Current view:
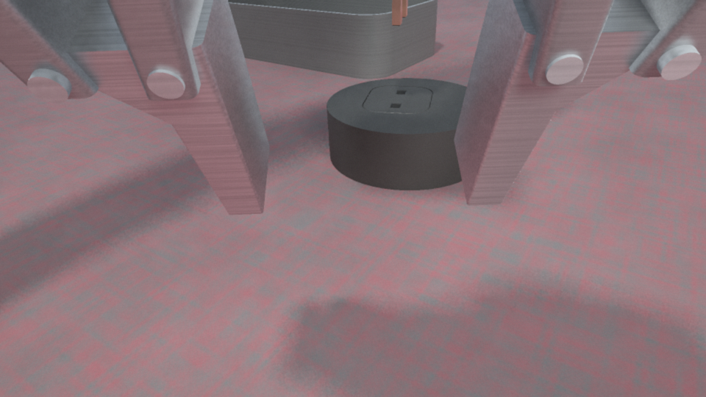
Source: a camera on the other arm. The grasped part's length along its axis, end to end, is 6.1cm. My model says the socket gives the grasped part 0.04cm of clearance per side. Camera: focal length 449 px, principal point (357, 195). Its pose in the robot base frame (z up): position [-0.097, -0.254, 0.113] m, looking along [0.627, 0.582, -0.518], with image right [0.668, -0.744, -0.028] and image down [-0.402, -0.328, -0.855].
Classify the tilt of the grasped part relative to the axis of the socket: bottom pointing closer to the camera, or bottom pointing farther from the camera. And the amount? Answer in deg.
0.0 degrees

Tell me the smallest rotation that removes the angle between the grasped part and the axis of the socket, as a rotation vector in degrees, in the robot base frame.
[0, 0, 0]

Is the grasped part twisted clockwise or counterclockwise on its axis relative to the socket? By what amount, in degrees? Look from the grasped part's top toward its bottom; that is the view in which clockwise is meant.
0.0 degrees

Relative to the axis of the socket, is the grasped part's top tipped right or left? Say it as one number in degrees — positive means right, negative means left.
-0.4

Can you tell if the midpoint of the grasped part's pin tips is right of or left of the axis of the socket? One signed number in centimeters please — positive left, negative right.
0.00

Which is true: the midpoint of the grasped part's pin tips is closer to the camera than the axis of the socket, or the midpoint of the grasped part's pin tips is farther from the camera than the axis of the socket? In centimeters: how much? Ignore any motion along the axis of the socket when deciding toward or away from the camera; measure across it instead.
0.01 cm farther

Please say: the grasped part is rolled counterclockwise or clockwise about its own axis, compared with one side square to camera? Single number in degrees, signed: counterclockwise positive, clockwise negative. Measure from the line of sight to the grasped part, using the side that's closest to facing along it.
-7.5

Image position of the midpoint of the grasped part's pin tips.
(400, 20)

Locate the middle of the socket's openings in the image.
(398, 98)

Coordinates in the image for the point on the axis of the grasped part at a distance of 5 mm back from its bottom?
(400, 10)

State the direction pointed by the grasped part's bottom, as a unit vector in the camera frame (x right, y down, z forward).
[0.03, 0.86, 0.52]

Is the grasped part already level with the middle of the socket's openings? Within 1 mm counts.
No

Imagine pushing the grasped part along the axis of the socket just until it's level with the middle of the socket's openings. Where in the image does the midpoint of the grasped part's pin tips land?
(398, 98)
